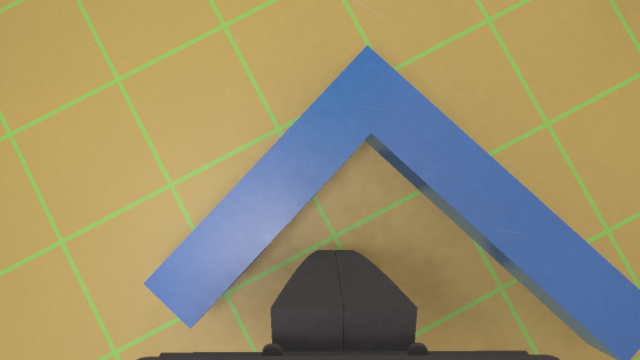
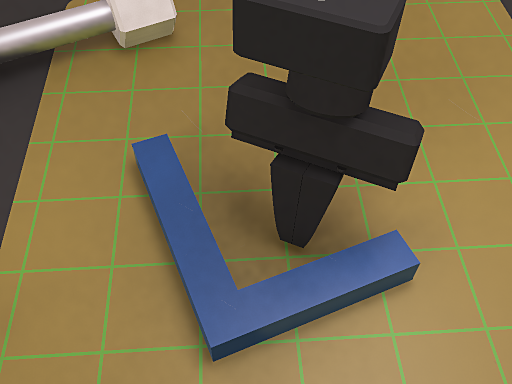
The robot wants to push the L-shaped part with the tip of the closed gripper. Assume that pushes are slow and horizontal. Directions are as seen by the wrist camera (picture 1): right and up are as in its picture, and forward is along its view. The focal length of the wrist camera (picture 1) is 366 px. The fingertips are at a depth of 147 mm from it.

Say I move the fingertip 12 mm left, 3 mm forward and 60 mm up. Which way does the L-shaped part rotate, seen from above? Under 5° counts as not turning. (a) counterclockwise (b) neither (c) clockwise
c
